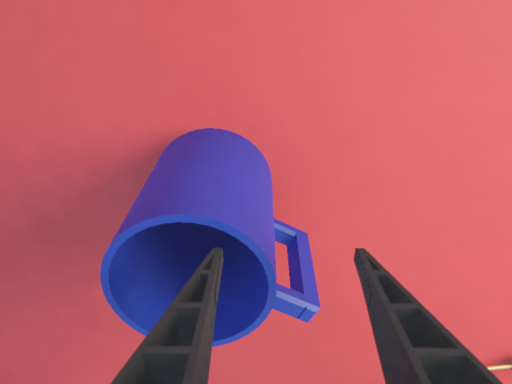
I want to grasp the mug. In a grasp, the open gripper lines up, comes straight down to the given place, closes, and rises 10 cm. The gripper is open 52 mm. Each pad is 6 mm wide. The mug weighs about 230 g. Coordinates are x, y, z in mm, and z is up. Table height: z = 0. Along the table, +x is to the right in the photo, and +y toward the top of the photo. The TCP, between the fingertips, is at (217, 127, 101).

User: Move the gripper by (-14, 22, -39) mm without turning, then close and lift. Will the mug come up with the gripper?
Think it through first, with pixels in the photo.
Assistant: Open fingertips: (198, 162) and (312, 162)
Their height above the table: 63 mm
Way in: a finger hits the mug at (176, 214).
Answer: No.

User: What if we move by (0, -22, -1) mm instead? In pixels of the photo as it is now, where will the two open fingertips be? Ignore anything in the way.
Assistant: (225, 292) and (347, 293)

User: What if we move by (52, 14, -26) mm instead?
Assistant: (346, 192) and (466, 192)
